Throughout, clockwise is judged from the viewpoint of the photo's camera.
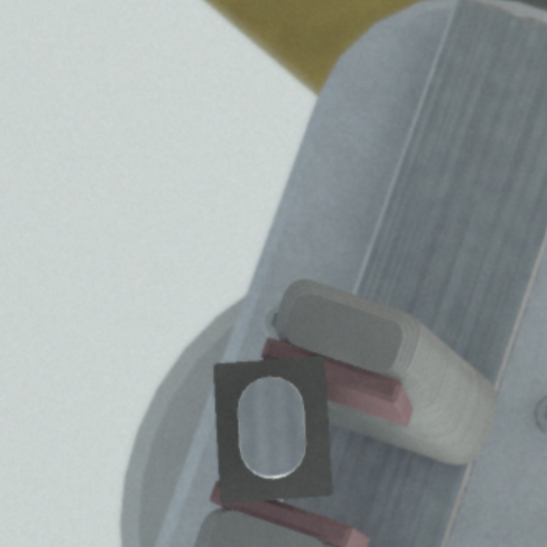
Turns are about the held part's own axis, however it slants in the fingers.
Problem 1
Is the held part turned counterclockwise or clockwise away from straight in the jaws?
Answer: counterclockwise
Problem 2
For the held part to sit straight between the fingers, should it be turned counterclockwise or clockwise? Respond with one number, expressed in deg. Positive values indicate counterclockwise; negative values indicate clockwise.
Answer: -23
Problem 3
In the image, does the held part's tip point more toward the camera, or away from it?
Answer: toward
